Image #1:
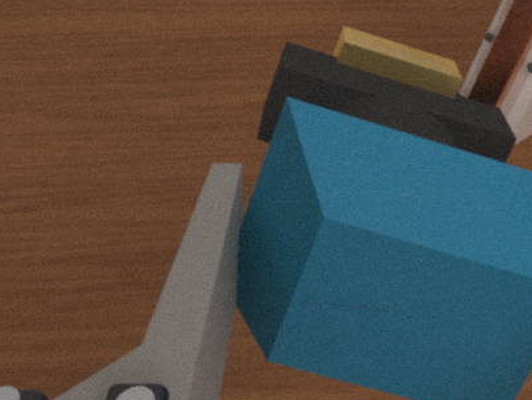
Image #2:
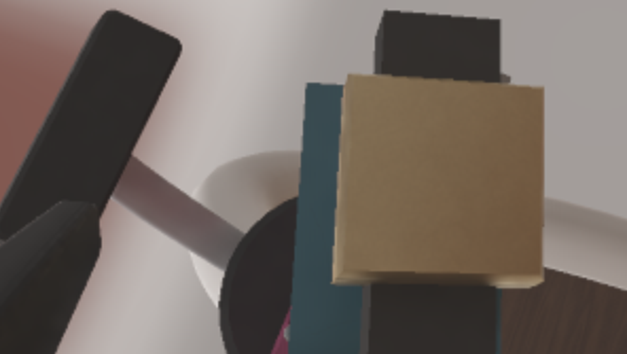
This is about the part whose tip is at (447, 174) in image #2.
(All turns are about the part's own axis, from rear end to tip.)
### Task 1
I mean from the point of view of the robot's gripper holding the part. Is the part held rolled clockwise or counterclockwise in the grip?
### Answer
Clockwise
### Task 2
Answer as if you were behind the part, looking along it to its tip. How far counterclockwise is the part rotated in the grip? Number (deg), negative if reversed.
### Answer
-19
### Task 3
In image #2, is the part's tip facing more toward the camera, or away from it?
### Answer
Toward
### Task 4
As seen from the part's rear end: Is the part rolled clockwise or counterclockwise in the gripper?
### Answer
Clockwise
